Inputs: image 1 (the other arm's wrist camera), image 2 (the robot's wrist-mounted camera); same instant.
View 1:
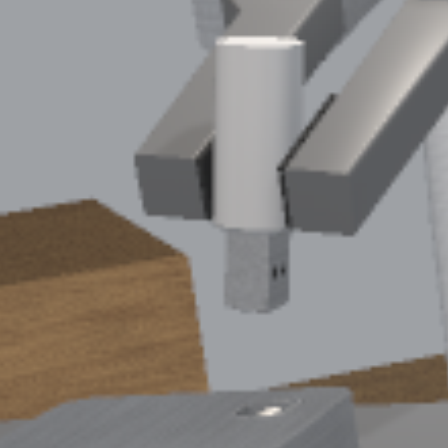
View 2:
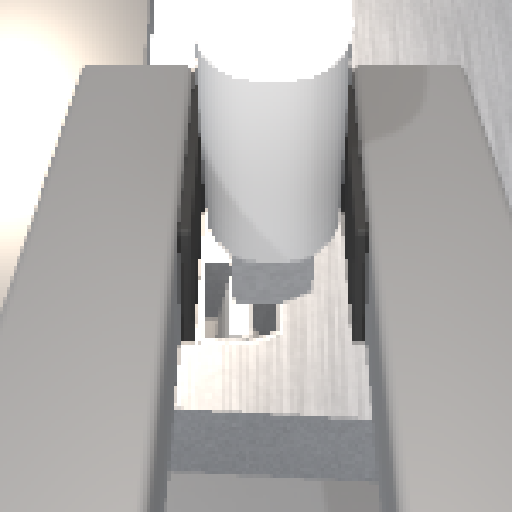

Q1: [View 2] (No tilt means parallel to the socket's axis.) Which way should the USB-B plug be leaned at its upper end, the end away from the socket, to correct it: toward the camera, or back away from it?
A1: Back away from it

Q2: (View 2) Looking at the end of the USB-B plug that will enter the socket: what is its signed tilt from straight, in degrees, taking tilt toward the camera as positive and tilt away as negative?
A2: -4°

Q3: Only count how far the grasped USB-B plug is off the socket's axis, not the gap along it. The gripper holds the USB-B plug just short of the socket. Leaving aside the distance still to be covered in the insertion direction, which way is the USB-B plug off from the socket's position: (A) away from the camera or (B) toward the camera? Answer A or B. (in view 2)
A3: B

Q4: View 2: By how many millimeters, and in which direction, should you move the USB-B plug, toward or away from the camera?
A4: 3.5 mm away from the camera

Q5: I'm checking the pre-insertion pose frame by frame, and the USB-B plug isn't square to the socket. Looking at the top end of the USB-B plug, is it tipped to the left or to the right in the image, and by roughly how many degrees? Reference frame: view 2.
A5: To the left, about 8°

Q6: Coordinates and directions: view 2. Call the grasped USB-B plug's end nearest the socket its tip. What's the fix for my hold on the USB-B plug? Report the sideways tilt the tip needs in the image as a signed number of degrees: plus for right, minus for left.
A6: -8°

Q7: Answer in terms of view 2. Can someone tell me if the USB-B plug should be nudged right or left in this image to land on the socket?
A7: It should be nudged left.

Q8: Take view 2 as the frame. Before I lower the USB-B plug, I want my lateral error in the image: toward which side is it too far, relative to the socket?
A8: The right.
